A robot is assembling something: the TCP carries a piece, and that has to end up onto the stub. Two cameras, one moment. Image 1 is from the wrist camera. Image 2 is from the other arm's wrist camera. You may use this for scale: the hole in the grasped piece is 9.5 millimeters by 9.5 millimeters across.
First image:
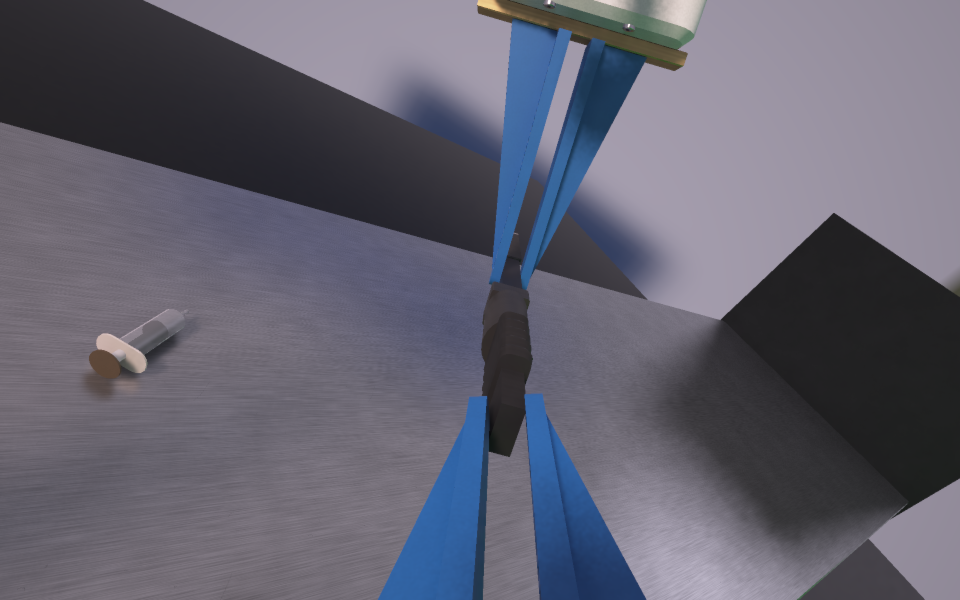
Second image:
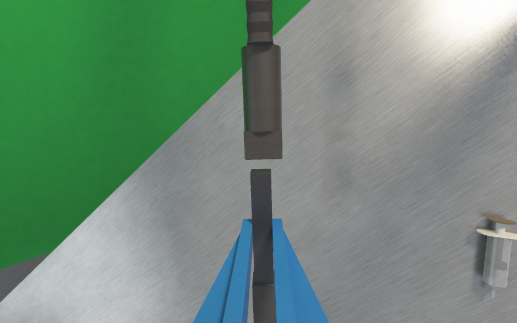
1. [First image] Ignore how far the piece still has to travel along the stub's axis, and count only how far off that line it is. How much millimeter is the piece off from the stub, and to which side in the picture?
1.7 mm to the left

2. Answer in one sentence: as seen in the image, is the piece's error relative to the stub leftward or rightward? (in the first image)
Its error is leftward.

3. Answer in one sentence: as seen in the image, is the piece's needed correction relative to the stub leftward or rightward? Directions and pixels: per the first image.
Its needed correction is rightward.

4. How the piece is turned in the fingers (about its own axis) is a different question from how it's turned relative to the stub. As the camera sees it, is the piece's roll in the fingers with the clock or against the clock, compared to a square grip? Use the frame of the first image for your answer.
with the clock
